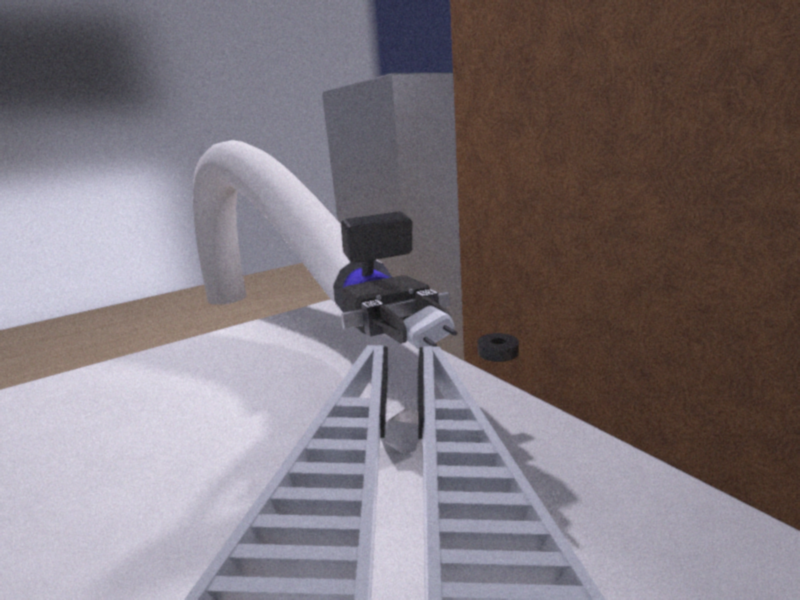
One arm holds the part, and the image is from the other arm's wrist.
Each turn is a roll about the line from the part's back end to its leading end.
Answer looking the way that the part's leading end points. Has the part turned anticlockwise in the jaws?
No
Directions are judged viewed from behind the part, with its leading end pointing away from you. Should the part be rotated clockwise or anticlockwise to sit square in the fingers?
Anticlockwise
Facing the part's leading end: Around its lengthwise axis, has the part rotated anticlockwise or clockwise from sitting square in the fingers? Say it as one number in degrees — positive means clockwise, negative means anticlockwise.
-18
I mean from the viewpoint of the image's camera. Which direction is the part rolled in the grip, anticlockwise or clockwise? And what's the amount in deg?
Anticlockwise, 18°
